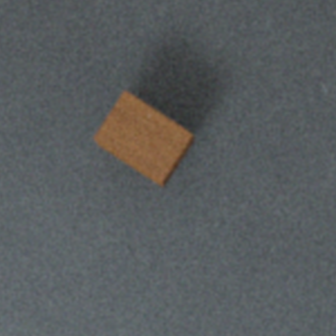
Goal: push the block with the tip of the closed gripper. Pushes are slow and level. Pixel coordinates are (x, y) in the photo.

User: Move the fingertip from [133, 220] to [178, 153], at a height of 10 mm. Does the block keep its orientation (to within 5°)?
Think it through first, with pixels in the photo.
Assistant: In the photo, it goes mostly up.
The center of mass is at [144, 140].
The push's line passes right of the center of mass.
Pushing up, right of the center of mass, turns it counterclockwise.
Answer: No.
